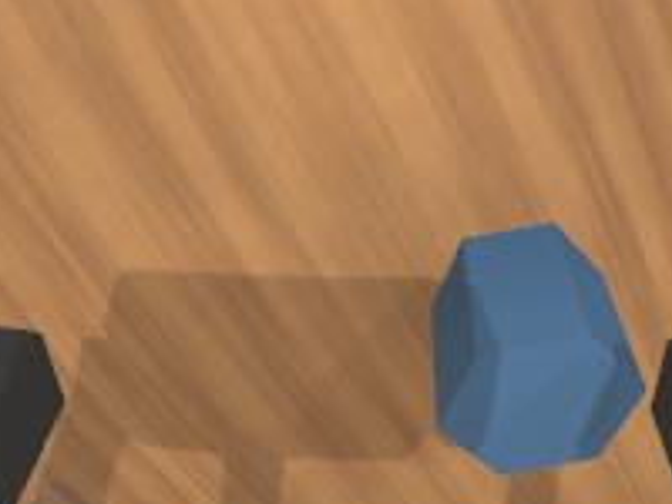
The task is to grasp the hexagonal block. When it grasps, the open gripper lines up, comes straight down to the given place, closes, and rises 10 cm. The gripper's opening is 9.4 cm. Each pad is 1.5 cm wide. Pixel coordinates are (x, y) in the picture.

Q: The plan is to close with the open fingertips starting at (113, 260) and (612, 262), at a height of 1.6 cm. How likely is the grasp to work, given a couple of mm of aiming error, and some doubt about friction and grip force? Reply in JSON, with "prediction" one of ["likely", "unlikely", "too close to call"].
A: {"prediction": "unlikely"}
